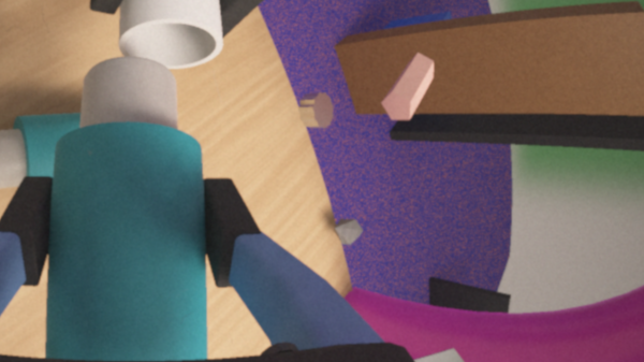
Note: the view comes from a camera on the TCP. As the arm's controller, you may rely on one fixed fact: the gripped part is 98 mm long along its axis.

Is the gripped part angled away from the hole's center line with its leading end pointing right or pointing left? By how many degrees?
0 deg

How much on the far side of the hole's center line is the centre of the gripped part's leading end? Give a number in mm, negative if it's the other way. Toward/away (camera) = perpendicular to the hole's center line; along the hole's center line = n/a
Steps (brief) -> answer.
Leading end at [129, 81], hole at [170, 46]
Gap along the axis ≈ 12.7 mm
Pushed straight in, it lands at [130, 44]
Its miss has a component of 2.1 px closer to the camera
Scale that way ≈ 1.49 px/mm
Offset = 2.1 / 1.49 = 1.4 mm
Answer: -1.4

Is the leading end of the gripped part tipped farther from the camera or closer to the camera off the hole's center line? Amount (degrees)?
Farther, 7 deg

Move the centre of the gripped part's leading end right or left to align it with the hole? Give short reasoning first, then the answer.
Leading end at [129, 81], hole at [170, 46]
Gap along the axis ≈ 12.7 mm
Pushed straight in, it lands at [130, 44]
Its miss has a component of 40.6 px left
Scale that way ≈ 3.14 px/mm
Offset = 40.6 / 3.14 = 12.9 mm
Answer: Right
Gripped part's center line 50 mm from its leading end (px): [127, 246]
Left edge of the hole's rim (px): [125, 46]
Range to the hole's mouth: 13.2 cm
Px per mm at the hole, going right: 3.1
